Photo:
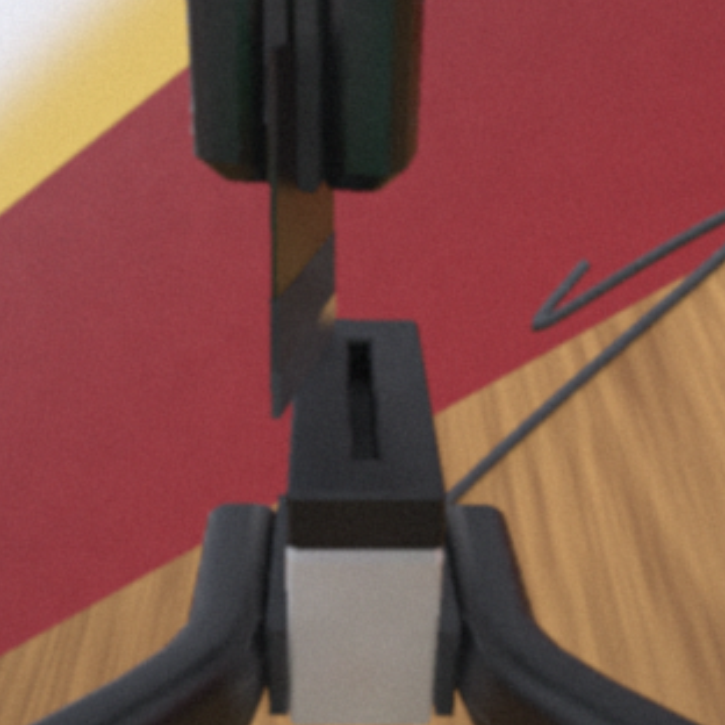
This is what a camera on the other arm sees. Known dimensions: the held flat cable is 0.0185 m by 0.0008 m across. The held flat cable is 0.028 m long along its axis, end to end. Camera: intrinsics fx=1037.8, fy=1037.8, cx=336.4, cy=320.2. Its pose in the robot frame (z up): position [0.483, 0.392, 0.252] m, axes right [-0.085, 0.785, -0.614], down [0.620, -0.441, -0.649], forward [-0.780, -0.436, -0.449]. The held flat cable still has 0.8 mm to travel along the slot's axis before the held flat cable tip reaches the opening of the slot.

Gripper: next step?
Tilt the held flat cable's tail end 4° closer to the camera, pivoting on its tip. Turn it 14° counterclockwise, as seen from its tail end. Shift the held flat cable 4.8 mm right and 2.1 mm closer to the camera. Then guide it straight in.
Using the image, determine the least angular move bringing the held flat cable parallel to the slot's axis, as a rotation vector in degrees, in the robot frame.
[0, 3, -3]
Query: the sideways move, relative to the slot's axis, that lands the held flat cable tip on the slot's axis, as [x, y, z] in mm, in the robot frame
[1.7, 4.2, -2.7]
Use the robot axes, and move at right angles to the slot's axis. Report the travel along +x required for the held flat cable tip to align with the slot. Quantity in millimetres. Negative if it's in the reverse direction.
1.7
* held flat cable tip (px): (305, 371)
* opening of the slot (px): (361, 392)
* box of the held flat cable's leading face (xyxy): [270, 331, 335, 419]
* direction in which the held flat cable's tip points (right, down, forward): [-0.01, 0.93, 0.37]
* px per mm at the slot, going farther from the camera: 5.9
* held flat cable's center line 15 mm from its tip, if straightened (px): (305, 206)
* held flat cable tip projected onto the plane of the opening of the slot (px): (305, 379)
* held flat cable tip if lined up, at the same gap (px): (361, 384)
